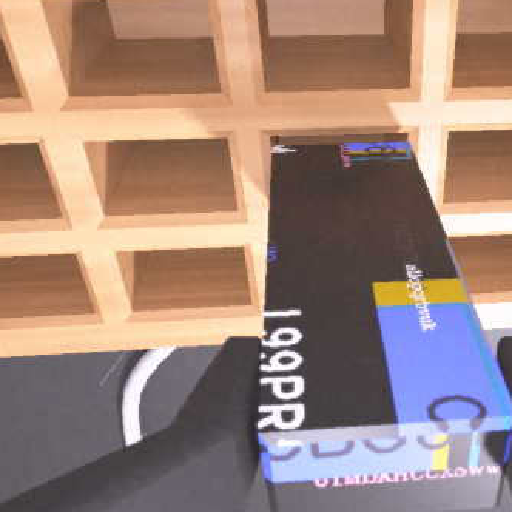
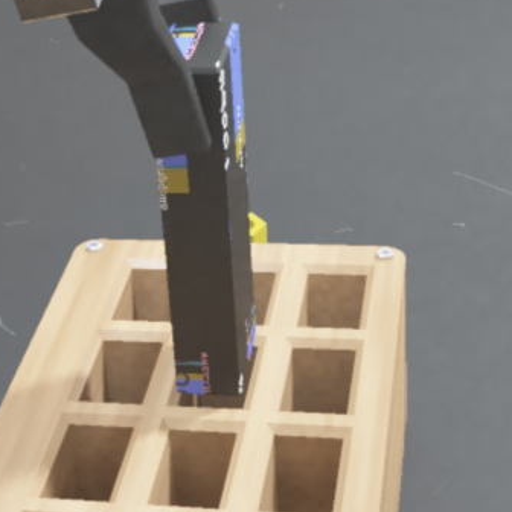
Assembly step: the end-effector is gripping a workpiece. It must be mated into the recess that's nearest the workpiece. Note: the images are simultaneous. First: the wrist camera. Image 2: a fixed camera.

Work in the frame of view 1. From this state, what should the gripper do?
It's lined up and straight, so slide it straight in.
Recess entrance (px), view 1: x=341, y=175
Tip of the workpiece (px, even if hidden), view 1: x=342, y=178
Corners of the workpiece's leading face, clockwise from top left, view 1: x=277, y=148, x=404, y=145, x=402, y=206, x=283, y=210
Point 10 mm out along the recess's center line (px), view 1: x=344, y=195
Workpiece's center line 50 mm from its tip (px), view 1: x=362, y=307
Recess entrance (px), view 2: x=218, y=369
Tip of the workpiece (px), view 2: x=217, y=364
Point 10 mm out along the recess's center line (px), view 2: x=215, y=335
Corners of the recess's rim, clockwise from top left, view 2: x=195, y=337, x=258, y=339, x=242, y=404, x=175, y=401
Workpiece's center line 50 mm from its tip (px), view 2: x=204, y=185
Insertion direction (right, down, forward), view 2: [0.09, 0.88, 0.46]
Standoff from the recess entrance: 1.5 mm
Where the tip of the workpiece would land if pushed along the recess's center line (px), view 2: x=218, y=369
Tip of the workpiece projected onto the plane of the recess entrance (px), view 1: x=341, y=175
